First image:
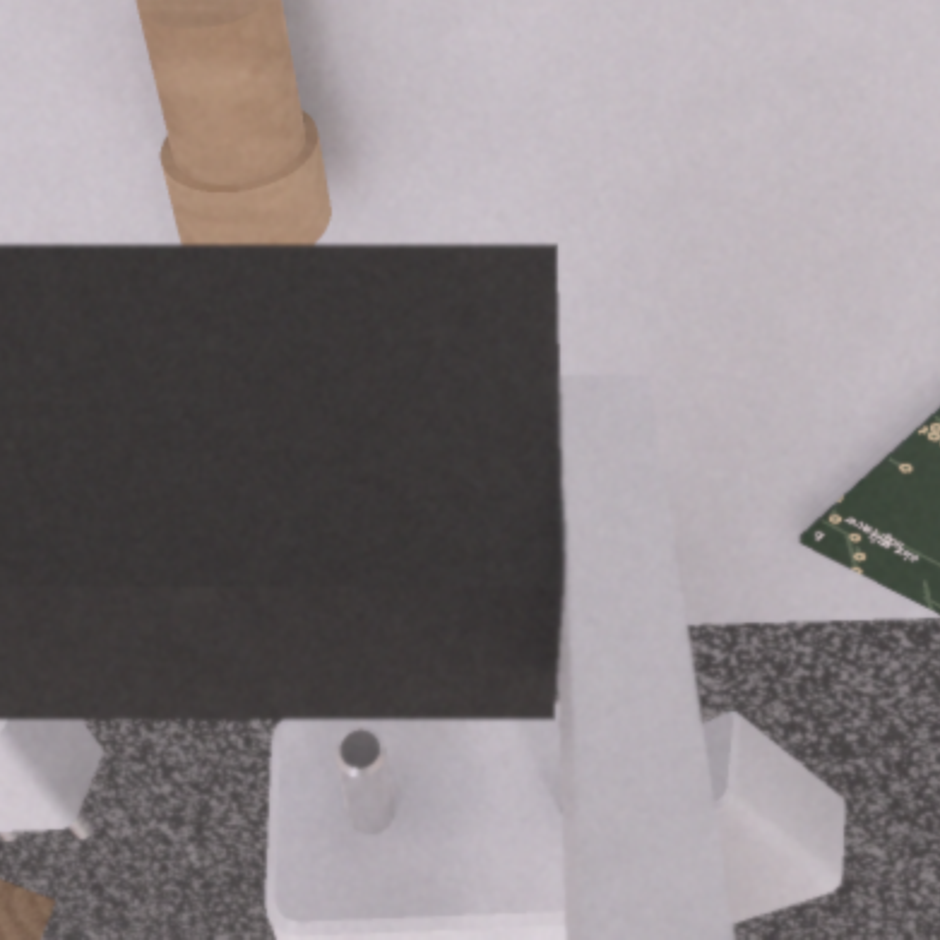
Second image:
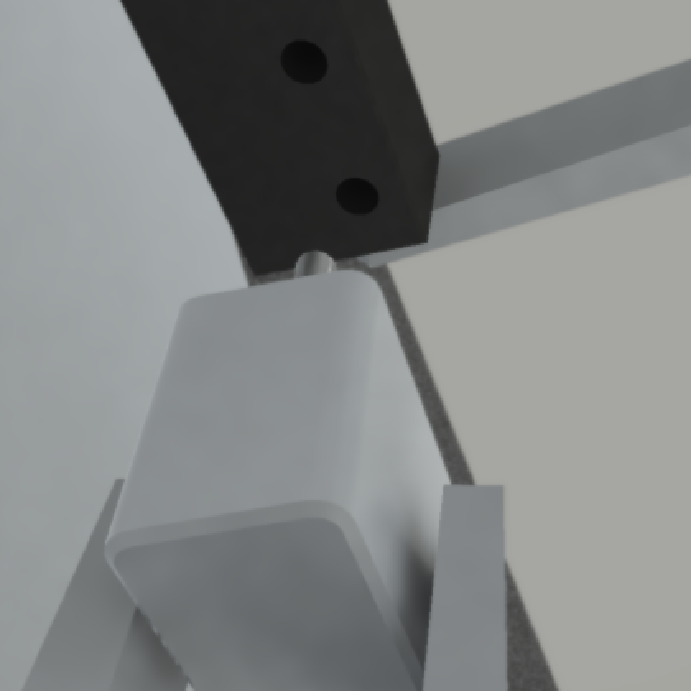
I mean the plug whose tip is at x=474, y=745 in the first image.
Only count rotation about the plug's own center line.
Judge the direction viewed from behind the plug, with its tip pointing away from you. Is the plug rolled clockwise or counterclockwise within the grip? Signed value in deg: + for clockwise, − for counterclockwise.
-12
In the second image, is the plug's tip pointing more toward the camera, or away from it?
Away
